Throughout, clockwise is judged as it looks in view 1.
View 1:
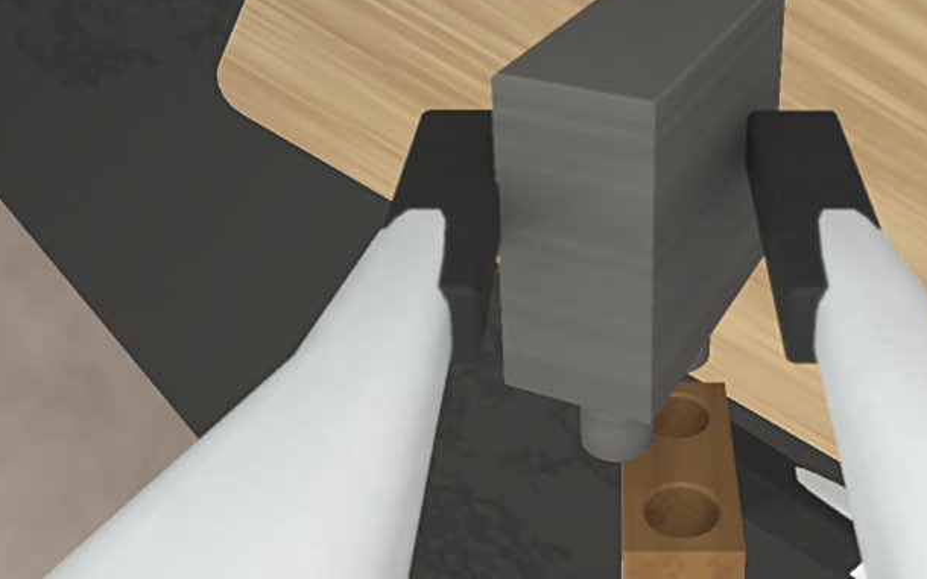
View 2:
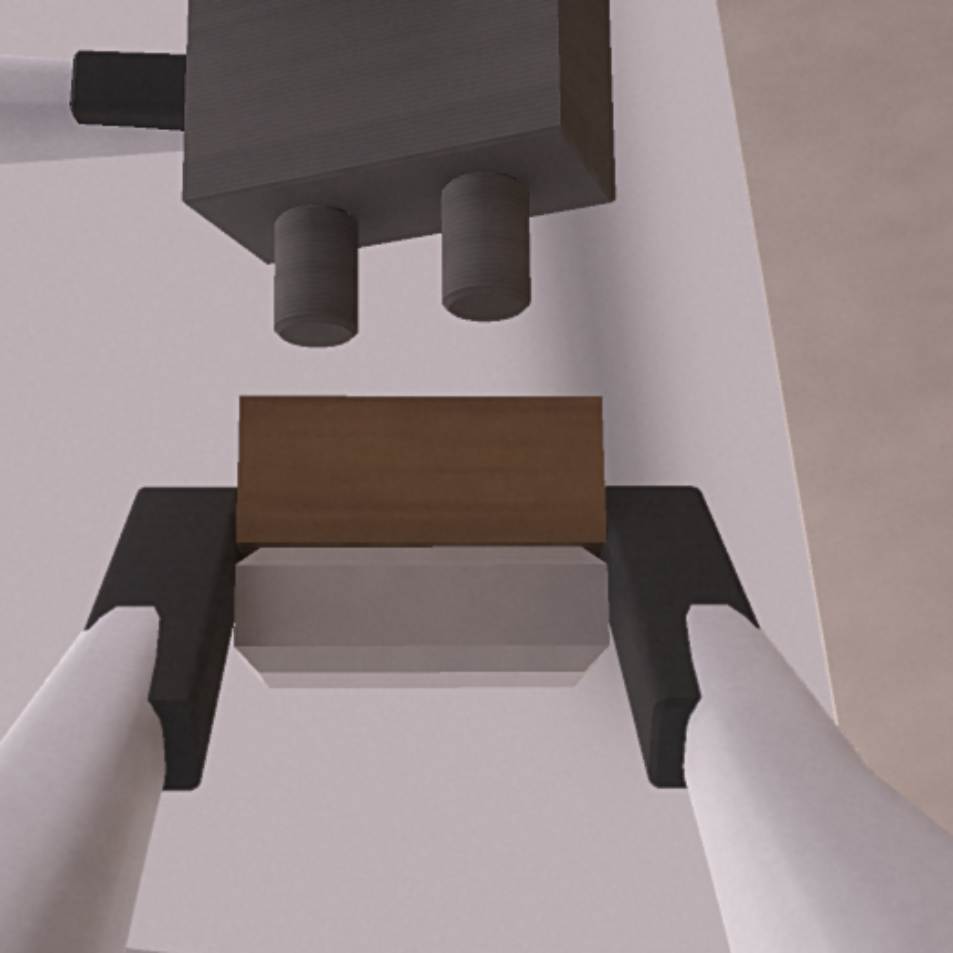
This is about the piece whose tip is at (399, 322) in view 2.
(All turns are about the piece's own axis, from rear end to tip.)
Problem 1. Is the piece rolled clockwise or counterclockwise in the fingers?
clockwise
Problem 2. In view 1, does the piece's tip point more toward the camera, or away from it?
away
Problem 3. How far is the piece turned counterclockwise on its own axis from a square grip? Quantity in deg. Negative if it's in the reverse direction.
-24.2
